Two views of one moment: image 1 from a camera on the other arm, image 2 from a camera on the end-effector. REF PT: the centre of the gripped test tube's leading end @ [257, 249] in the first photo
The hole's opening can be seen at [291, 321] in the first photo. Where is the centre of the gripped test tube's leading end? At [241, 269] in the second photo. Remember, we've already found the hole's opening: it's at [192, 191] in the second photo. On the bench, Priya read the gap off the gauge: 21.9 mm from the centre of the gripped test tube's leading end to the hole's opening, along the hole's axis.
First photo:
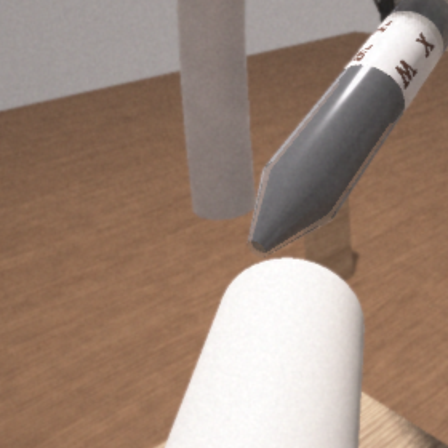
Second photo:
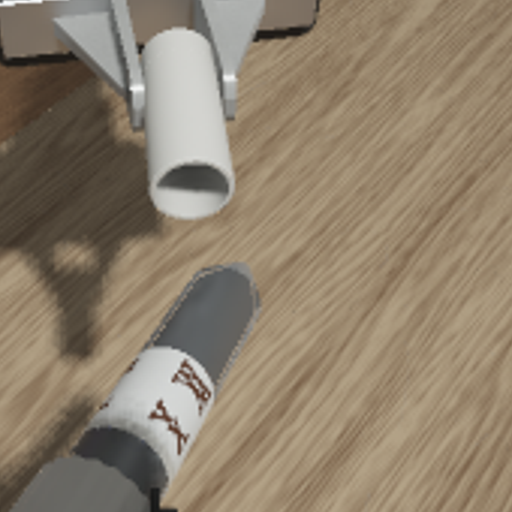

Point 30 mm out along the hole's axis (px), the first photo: [314, 215]
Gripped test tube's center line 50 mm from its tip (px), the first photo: [382, 79]
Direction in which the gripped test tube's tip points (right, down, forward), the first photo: [-0.47, 0.56, -0.68]
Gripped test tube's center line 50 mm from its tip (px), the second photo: [158, 406]
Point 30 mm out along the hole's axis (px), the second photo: [204, 294]
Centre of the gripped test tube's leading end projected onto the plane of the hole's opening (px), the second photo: [230, 196]
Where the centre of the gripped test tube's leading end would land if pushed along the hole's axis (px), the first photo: [228, 333]

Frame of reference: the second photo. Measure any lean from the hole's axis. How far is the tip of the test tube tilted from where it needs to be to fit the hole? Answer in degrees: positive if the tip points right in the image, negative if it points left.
+20°

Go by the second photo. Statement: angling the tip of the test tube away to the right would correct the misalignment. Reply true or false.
false

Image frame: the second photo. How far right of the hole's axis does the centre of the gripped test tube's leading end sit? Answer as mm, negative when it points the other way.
8.2

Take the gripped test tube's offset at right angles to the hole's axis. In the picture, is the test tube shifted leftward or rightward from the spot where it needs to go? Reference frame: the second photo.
It's shifted rightward.

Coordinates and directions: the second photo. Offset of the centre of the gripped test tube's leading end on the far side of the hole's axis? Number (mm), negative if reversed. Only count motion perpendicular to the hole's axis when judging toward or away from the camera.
3.5

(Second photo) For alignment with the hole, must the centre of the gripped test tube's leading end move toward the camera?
Yes

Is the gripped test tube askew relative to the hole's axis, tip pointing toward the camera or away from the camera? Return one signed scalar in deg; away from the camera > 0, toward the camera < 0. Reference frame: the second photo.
25

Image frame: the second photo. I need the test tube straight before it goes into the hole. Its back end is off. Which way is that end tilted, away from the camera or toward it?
Toward the camera.

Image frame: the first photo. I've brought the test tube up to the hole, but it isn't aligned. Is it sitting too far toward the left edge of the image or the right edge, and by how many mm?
The left edge, 7.7 mm
